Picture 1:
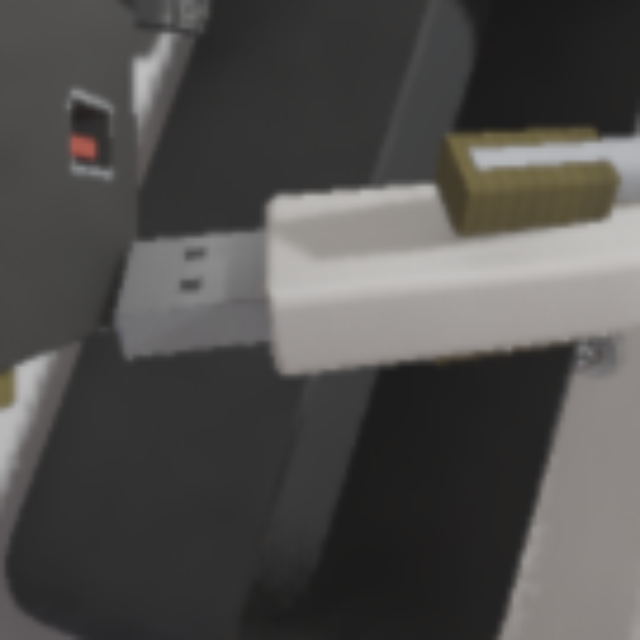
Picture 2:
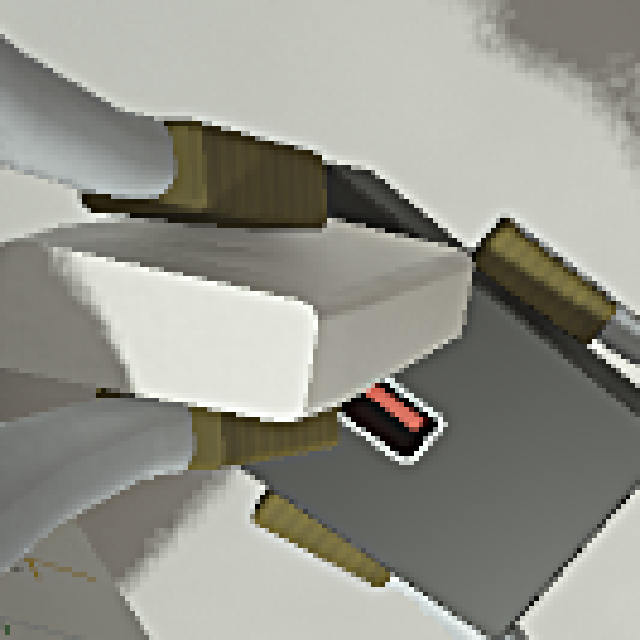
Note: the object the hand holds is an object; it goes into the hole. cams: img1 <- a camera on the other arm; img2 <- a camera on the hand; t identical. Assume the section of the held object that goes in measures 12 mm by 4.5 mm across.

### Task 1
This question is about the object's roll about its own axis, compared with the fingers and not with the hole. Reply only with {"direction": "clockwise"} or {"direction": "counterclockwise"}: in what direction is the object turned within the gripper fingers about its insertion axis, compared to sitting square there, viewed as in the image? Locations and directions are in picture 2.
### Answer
{"direction": "clockwise"}
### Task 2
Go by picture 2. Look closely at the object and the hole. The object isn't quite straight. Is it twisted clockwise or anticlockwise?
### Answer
anticlockwise
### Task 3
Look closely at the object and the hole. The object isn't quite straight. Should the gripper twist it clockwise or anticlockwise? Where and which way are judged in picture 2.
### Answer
clockwise
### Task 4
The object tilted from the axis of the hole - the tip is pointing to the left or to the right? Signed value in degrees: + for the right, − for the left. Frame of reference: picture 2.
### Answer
4
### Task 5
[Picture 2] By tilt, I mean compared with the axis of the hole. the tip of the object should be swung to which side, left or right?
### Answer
left
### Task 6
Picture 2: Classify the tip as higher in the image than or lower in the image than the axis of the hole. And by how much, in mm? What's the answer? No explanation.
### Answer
Higher, 14 mm
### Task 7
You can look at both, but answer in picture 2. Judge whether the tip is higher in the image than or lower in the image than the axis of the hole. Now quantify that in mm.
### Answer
Higher, 14 mm
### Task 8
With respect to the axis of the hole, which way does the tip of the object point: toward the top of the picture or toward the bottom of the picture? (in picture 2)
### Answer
Up
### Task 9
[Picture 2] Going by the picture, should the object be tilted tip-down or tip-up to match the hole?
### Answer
tip-down
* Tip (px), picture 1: (127, 298)
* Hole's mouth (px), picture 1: (92, 135)
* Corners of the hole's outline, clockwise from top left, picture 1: (70, 94), (110, 110), (110, 171), (71, 164)
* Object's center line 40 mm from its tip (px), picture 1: (579, 251)
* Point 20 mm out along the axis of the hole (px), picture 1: (350, 142)
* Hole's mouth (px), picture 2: (370, 402)
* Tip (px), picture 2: (402, 259)
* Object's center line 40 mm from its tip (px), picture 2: (209, 318)
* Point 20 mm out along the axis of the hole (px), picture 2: (305, 435)
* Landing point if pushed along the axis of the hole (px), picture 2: (405, 259)
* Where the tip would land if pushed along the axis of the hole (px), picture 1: (112, 298)
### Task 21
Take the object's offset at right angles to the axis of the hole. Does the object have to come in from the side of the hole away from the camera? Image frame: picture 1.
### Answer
Yes
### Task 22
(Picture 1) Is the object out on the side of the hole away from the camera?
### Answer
Yes
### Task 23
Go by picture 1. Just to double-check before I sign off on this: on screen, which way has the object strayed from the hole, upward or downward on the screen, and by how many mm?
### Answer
Downward, 14 mm
